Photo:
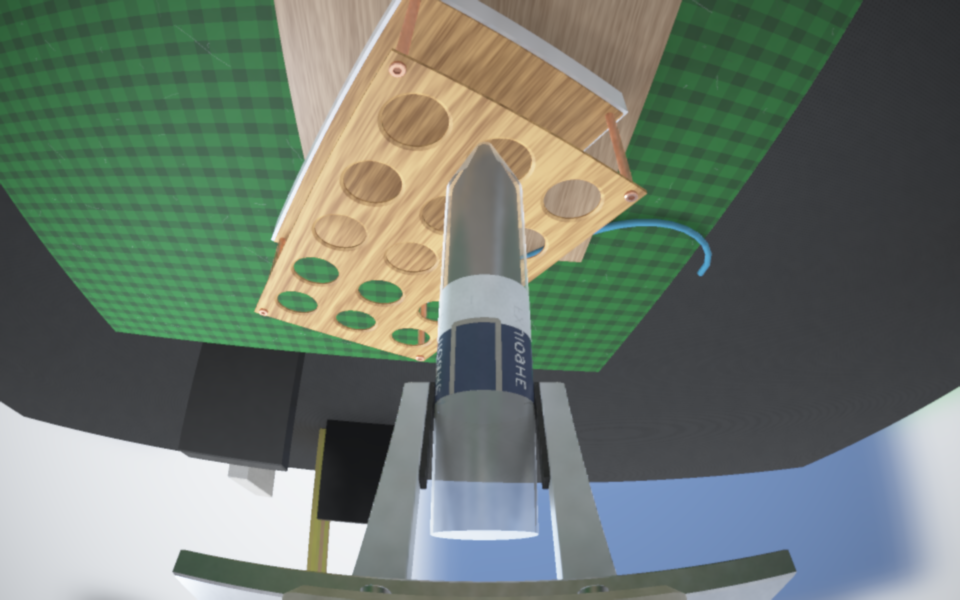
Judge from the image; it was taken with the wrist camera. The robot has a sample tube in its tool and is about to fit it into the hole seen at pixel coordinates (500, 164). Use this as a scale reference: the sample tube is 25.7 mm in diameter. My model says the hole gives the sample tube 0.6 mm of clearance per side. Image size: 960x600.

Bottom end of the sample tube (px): (484, 148)
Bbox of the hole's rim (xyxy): [468, 139, 532, 186]
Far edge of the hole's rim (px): (500, 186)
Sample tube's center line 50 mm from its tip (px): (484, 255)
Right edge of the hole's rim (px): (532, 163)
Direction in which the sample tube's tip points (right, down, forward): [0.00, -0.85, 0.53]
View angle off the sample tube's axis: 41 deg
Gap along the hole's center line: 0.0148 m
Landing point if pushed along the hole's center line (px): (484, 123)

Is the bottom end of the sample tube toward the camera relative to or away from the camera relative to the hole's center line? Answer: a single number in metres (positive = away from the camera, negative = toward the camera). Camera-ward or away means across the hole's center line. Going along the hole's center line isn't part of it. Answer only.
-0.0219

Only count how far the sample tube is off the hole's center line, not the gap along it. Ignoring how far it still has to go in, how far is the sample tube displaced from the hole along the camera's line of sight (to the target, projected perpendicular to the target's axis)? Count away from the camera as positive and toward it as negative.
-21.9 mm

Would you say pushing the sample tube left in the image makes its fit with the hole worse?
Yes

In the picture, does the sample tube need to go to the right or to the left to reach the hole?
It needs to go to the right.
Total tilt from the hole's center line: 0 deg
